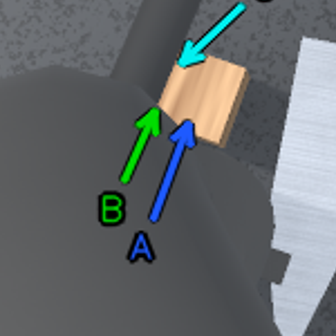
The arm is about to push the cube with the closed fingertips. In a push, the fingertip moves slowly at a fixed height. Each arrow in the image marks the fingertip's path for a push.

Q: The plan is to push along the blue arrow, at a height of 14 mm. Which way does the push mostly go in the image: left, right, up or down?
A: up

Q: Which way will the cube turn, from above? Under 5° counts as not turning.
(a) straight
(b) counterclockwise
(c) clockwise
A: a
